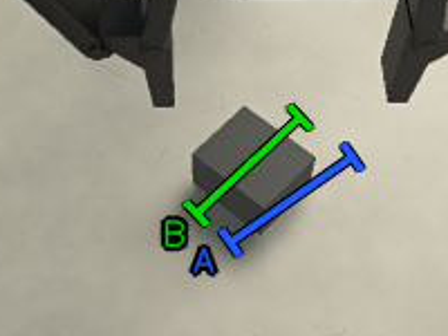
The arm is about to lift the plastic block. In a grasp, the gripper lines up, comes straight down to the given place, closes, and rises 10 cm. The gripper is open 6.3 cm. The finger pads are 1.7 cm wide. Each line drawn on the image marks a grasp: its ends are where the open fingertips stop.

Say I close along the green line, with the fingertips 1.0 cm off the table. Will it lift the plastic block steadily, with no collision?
Yes
